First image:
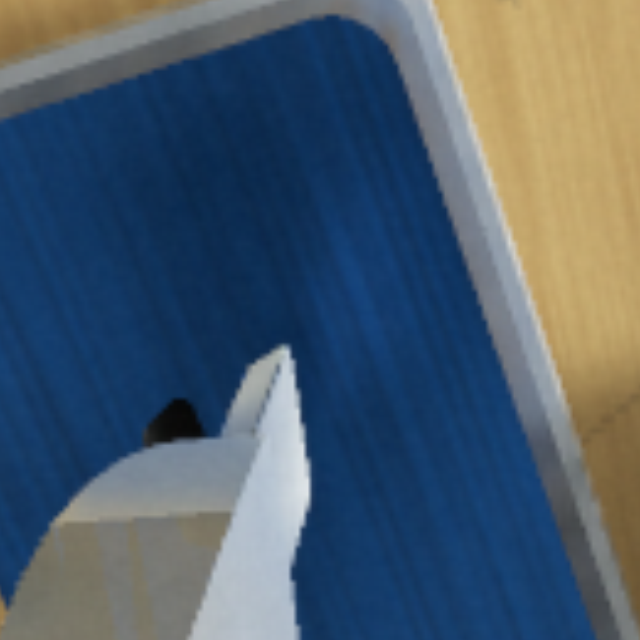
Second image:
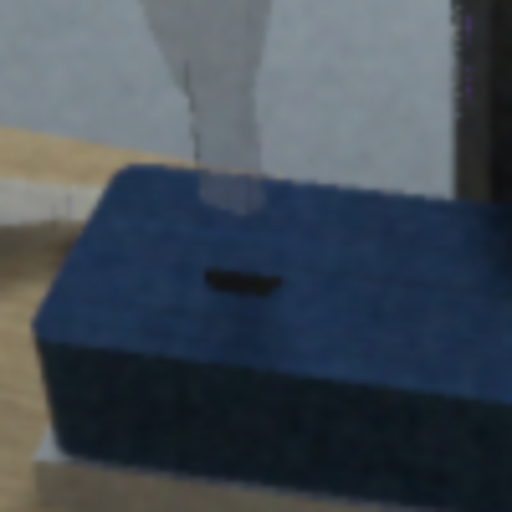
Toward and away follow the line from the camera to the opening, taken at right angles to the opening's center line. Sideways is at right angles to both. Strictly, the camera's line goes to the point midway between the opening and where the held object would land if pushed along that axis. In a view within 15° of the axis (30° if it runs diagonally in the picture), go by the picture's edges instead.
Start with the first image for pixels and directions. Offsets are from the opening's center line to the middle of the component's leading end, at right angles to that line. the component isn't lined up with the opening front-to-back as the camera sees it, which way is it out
forward, toward the camera
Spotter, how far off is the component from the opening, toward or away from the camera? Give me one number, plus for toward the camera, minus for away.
+7.9 mm
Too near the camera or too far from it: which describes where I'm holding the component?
Too near the camera.
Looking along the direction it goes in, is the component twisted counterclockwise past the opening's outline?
No.
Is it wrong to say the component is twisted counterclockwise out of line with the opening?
Yes
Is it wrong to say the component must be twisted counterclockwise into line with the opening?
No
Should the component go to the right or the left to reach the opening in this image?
The left
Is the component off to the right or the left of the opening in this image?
The right
